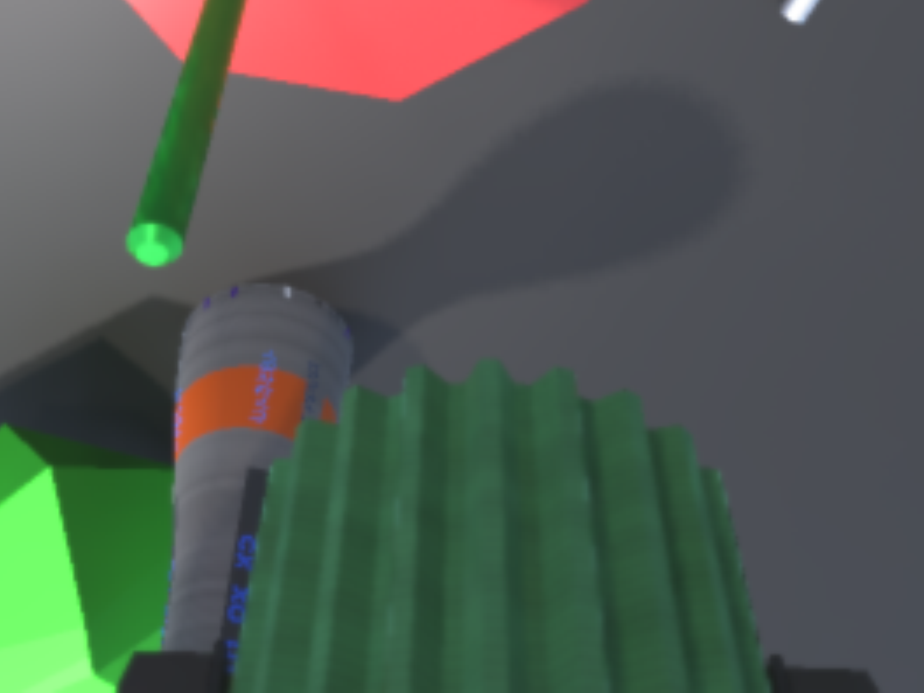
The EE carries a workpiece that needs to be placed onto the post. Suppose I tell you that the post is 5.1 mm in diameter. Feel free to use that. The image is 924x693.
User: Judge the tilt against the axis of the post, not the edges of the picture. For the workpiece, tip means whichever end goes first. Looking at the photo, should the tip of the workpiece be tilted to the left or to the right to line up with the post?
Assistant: To the left.
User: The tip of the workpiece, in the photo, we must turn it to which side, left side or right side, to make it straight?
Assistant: left
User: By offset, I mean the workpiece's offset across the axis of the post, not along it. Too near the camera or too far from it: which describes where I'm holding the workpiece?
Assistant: Too near the camera.
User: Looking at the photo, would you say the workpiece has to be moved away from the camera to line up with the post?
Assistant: Yes
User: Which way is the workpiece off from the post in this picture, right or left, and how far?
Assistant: Right, 27.8 mm
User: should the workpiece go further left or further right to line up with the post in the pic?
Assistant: further left
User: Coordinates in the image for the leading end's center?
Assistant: (493, 527)
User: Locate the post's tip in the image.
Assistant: (151, 253)
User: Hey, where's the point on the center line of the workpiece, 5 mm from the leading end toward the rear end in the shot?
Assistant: (495, 608)
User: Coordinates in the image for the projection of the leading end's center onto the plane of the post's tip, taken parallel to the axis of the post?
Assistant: (475, 212)
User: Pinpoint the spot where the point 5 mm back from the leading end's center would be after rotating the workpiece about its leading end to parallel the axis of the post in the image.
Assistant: (498, 609)
